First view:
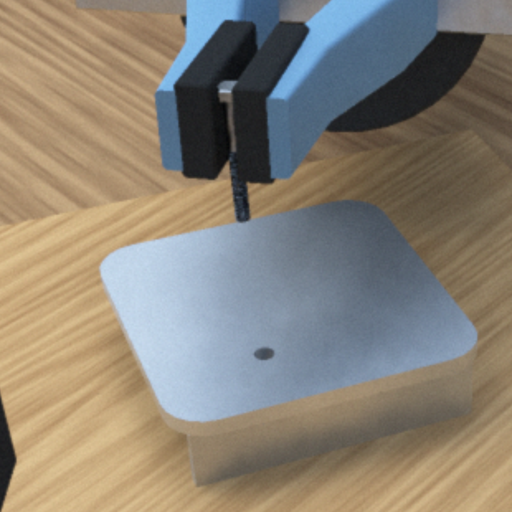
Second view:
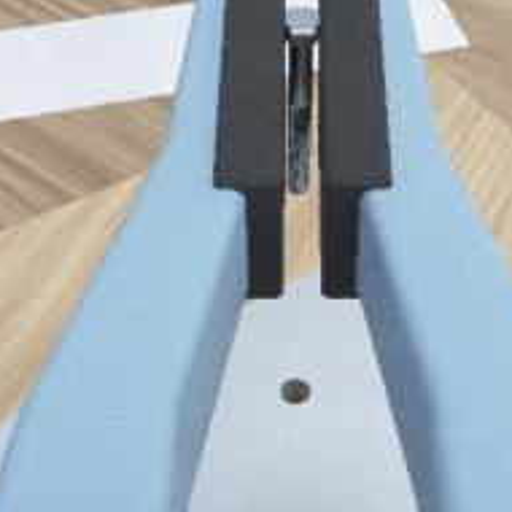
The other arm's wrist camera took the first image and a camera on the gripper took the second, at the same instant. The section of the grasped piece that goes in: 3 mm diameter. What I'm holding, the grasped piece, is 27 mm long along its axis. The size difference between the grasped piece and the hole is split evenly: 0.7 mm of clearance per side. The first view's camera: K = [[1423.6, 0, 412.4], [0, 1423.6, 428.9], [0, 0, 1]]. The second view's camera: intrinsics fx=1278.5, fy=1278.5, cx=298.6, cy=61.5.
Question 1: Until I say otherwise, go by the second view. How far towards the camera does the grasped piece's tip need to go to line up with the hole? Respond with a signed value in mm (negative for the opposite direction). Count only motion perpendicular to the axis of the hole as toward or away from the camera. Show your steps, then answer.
The second view: tip at [297, 187], hole at [295, 391]
The first view: tip at [243, 219], hole at [264, 353]
Let g be the gap along the axis, d the offset away from the second view's camera, and s the offset to the right in the second view
s ≈ 0.4 mm
In the second view it looks 24.8 mm out along the axis: 0.61 g + 0.79 d = 24.8
In the first view it looks 25.7 mm out along the axis: 0.81 g - 0.56 d + 0.17 s = 25.7
Solving: g = 34.8 mm, d = 4.5 mm
Answer: 4.5
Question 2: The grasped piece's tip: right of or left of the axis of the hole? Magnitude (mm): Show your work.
Tip at [297, 187], hole at [295, 391]
Gap along the axis ≈ 34.8 mm
Pushed straight in, it lands at [298, 364]
Its miss has a component of 2.7 px right
Scale that way ≈ 7.1 px/mm
Offset = 2.7 / 7.1 = 0.4 mm
Answer: 0.4 mm right
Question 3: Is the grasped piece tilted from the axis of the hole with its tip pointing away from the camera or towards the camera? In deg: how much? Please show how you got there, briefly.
If it were straight, the grasped piece would be seen about 46° from end-on
It's seen about 45° from end-on
Its top leans 46 - 45 = 1° towards the camera, so its tip points away from the camera
Answer: 1° away
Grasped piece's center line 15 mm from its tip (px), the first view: [235, 146]
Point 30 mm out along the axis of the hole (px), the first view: [253, 228]
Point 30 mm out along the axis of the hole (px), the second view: [295, 240]
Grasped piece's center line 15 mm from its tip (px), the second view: [300, 97]
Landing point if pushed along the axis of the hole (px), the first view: [257, 366]
